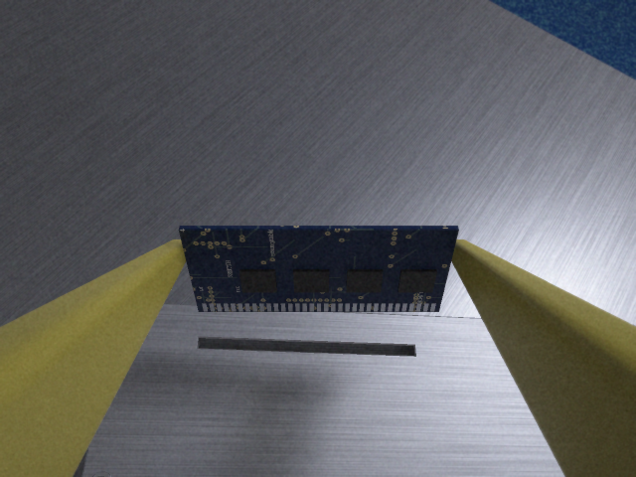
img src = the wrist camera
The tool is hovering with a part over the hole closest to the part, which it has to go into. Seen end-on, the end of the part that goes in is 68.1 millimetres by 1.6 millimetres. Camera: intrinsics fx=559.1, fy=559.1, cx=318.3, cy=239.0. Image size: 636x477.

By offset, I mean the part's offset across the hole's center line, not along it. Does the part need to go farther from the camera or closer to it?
Closer to the camera, by 2.1 mm.
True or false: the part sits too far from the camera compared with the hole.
True
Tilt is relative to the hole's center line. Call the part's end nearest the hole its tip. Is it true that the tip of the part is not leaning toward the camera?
No
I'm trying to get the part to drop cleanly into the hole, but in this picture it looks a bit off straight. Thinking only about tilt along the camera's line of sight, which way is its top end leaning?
Away from the camera
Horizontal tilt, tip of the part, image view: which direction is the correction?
Left
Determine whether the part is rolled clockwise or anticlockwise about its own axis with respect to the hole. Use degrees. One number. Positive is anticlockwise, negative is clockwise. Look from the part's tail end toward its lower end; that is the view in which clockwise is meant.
-1
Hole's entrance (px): (308, 346)
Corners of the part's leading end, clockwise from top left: (204, 308), (433, 308), (434, 312), (203, 312)
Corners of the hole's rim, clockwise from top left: (198, 337), (414, 345), (415, 355), (197, 347)
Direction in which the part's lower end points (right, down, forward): [0.00, 0.71, 0.70]
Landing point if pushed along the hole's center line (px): (308, 340)
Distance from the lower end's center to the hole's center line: 2.1 mm
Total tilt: 17 degrees
